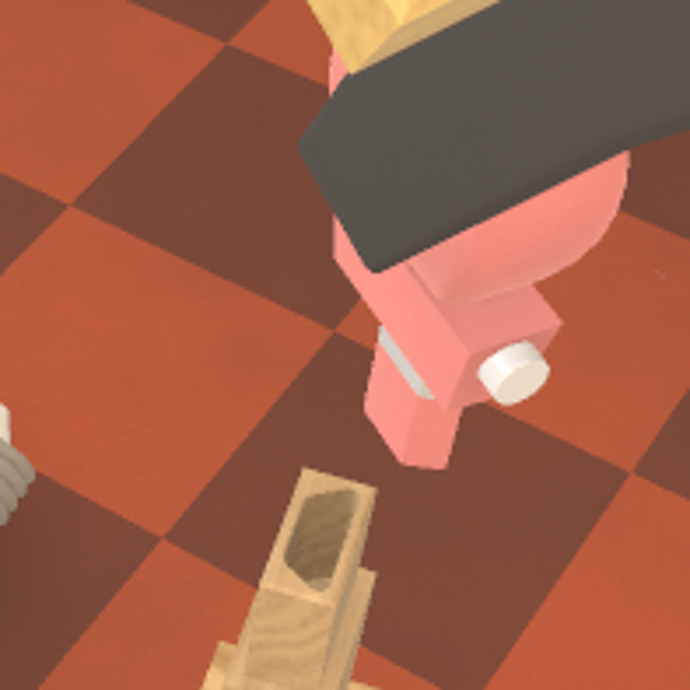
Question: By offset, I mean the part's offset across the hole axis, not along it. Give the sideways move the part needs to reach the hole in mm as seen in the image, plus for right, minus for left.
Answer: -5.8 mm
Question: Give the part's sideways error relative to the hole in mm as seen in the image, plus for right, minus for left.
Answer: +5.8 mm
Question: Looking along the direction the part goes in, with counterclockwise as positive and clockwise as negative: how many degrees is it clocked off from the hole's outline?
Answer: 43°
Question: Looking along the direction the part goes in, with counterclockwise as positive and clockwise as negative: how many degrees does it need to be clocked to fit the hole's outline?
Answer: -43°
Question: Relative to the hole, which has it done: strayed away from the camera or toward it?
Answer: away
